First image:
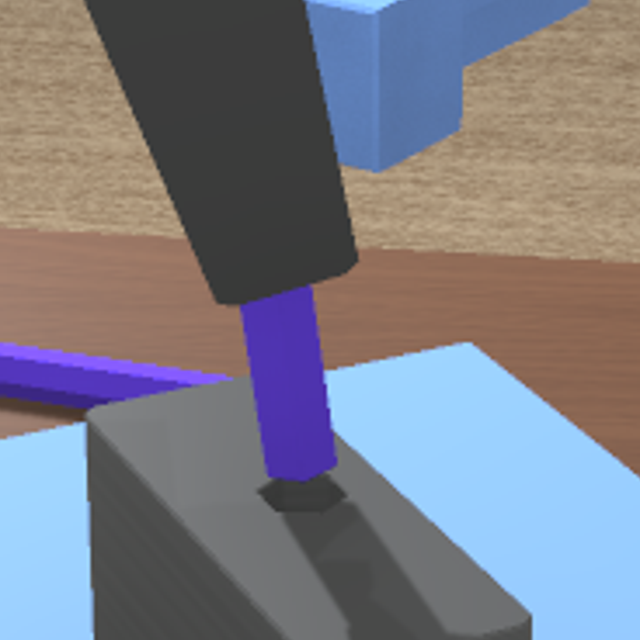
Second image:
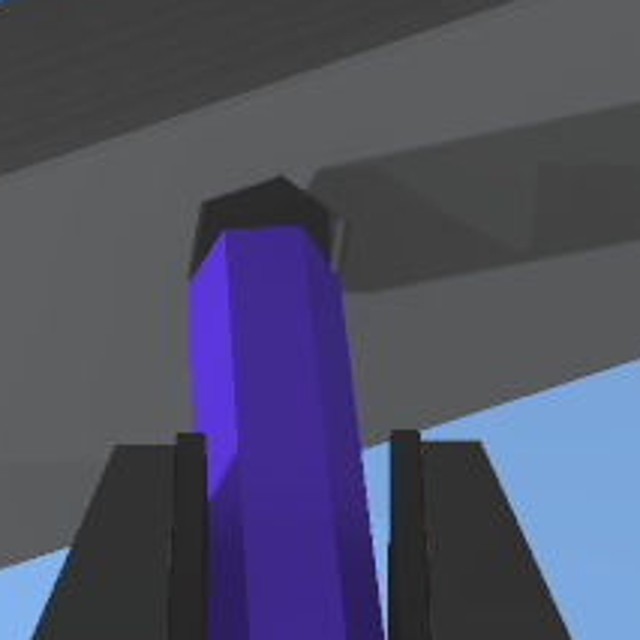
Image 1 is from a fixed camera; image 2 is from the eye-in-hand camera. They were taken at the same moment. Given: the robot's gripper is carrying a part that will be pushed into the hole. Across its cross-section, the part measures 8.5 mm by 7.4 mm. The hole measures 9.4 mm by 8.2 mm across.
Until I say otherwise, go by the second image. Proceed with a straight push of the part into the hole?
No. Swing the part's back end 3 degrees left and 7 degrees toward the camera, pivoting on its tip. Roll it 19 degrees counterclockwise, as seen from its back end. Then push it straight in.
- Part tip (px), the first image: [301, 464]
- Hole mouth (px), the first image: [302, 492]
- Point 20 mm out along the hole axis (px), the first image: [301, 319]
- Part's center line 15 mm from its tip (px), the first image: [282, 339]
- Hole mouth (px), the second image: [269, 252]
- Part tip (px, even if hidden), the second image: [263, 278]
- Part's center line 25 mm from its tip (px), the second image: [286, 566]
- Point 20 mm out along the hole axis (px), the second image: [268, 424]
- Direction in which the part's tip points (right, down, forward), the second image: [-0.07, -0.43, 0.90]
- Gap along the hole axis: 0.0031 m
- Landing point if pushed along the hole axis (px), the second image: [263, 254]
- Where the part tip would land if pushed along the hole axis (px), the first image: [301, 491]
